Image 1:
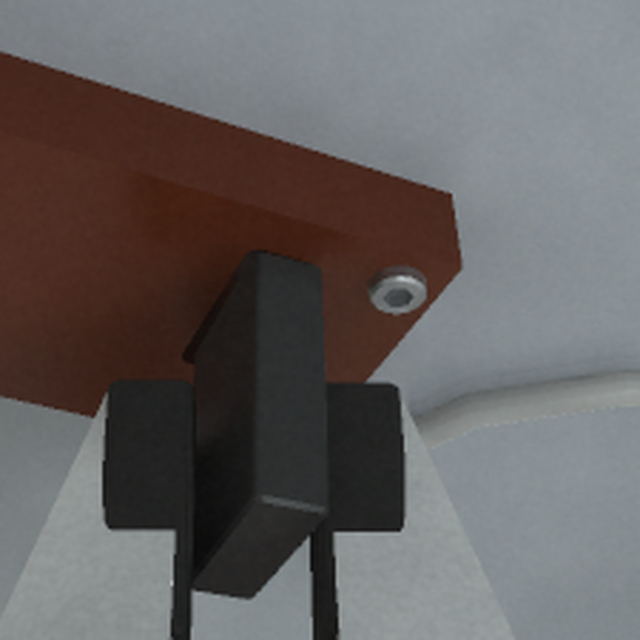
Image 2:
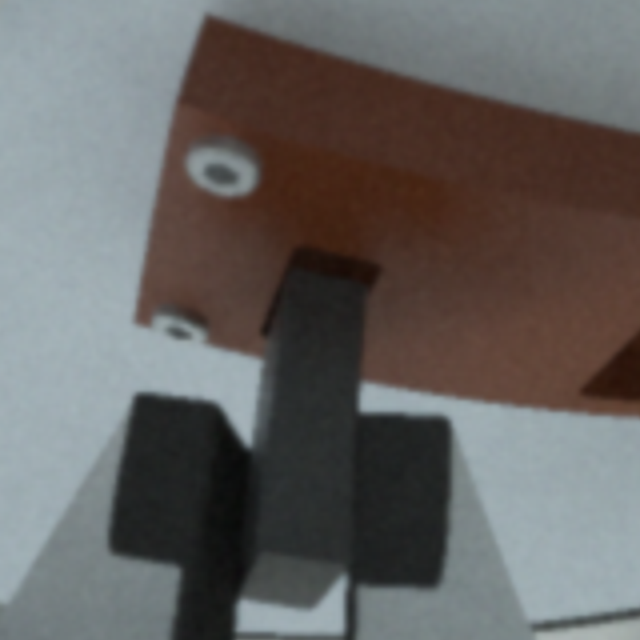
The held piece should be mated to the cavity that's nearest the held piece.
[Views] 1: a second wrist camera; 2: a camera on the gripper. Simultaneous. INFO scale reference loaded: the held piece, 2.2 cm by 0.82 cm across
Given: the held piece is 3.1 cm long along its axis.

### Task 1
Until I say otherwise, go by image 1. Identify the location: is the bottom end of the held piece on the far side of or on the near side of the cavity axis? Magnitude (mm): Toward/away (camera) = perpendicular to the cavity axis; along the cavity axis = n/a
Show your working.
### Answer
Image 1: leading end at (255, 312), cavity at (248, 316)
Image 2: leading end at (312, 322), cavity at (316, 304)
Let g be the gap along the axis, d the offset away from image 1's camera, and s the offset to the right in image 1
s ≈ 0.8 mm
In image 1 it looks -0.5 mm out along the axis: 0.78 g + 0.63 d = -0.5
In image 2 it looks 2.2 mm out along the axis: 0.87 g - 0.47 d + 0.12 s = 2.2
Solving: g = 1.2 mm, d = -2.3 mm
So: Near side, 2.3 mm

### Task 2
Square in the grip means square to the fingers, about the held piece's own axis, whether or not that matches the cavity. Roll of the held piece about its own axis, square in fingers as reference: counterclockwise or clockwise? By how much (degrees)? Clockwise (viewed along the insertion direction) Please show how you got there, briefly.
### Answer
Across its leading end, its midline runs from (226, 305) to (284, 318)
Square in the fingers, that would run from (224, 311) to (286, 312)
So it's rolled about 20° clockwise
So: Clockwise, 20°

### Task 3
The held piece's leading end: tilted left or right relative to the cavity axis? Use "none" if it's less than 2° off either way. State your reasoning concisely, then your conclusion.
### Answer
Leading end at (255, 312)
30 mm back along its center line: (253, 546)
If it were straight, that would be at (256, 542)
The difference has a component of 3.1 px left
At about 9.82 px/mm, that's 3.1 / 9.82 = 0.3 mm
Its tail end leans asin(0.3 / 30) = 1° that way, so its leading end points right
So: none

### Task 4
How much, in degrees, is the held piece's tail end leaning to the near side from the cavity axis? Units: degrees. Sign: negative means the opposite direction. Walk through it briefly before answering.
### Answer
If it were straight, the held piece would be seen about 51° from end-on
It's seen about 53° from end-on
Its tail end leans 53 - 51 = 2° to the far side, so its leading end points to the near side
So: -2

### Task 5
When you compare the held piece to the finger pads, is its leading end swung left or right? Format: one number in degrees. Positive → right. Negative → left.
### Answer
0
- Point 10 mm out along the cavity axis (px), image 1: (248, 385)
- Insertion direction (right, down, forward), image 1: [0.00, -0.77, 0.64]
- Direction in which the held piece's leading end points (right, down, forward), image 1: [0.01, -0.79, 0.62]
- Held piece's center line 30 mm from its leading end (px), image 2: (289, 576)
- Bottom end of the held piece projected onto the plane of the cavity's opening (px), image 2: (313, 314)
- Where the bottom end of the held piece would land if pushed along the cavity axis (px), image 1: (255, 304)

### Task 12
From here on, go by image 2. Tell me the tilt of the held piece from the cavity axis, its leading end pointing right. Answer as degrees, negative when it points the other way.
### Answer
0

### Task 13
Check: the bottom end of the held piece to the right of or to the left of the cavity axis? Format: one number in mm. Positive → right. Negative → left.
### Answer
-0.3
